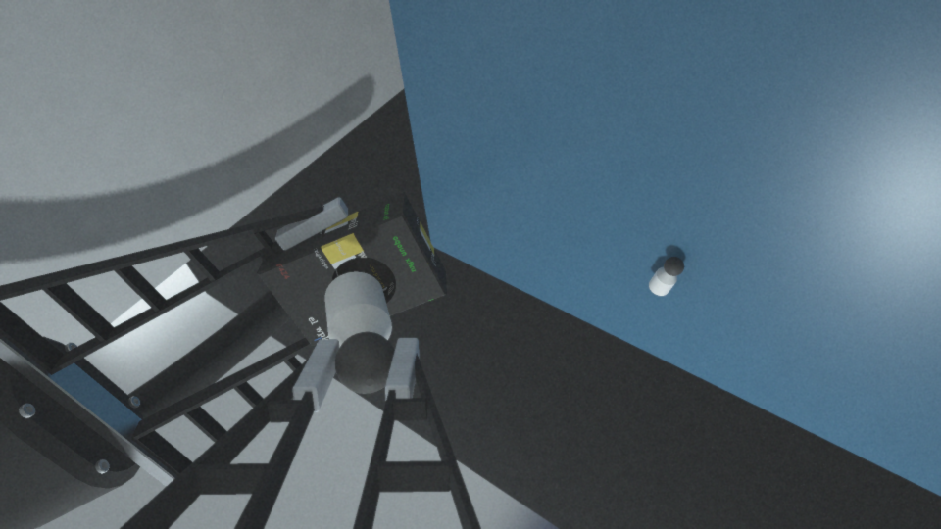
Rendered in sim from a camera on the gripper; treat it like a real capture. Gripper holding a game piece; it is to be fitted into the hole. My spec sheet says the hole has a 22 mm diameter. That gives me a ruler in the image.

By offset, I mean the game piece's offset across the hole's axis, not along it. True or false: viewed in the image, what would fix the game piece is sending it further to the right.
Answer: True
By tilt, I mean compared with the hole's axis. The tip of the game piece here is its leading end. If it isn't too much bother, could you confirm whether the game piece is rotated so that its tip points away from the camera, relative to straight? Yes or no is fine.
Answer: Yes
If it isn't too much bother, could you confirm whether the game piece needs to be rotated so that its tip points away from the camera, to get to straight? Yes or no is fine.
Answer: No
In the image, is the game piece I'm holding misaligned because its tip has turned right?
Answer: No
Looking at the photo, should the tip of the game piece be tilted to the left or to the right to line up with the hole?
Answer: To the right.
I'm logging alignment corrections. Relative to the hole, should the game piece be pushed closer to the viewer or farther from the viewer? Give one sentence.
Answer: It should be pushed farther from the viewer.
